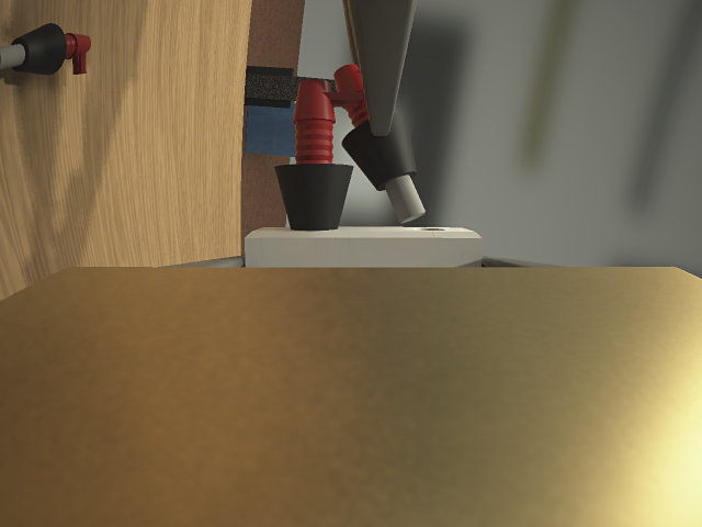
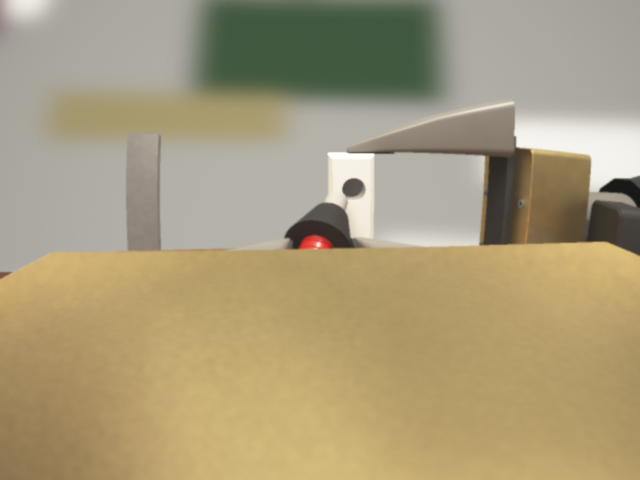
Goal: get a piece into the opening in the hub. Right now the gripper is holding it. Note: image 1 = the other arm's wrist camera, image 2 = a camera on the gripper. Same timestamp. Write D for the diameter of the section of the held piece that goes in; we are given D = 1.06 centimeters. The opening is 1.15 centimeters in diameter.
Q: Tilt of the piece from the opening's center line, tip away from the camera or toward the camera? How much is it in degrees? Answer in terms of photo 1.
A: Toward, 10°

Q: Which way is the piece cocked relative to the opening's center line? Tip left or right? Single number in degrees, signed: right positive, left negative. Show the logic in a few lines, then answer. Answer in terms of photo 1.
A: Tip at (412, 218)
50 mm back along its center line: (361, 105)
If it were straight, that would be at (412, 86)
The difference has a component of 52.7 px left
At about 2.58 px/mm, that's 52.7 / 2.58 = 20.4 mm
Its rear end leans asin(20.4 / 50) = 24° that way, so its tip points right
So: +24

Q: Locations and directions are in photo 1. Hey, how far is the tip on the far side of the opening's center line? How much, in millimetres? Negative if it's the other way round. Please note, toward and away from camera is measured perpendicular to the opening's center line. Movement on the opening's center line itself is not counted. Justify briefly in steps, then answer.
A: Tip at (412, 218), opening at (429, 229)
Gap along the axis ≈ 3.5 mm
Pushed straight in, it lands at (412, 227)
Its miss has a component of 1.5 px away from the camera
Scale that way ≈ 0.21 px/mm
Offset = 1.5 / 0.21 = 7.1 mm
So: +7.1
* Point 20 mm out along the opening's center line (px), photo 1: (429, 172)
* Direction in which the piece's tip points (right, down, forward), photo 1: [0.38, 0.92, -0.07]
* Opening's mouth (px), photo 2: (353, 189)
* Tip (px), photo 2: (337, 200)
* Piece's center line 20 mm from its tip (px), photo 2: (327, 224)
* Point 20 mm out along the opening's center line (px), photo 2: (357, 195)
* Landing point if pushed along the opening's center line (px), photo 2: (336, 199)

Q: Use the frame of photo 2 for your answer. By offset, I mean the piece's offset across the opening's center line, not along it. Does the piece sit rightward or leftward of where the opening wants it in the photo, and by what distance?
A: Leftward, 8.0 mm
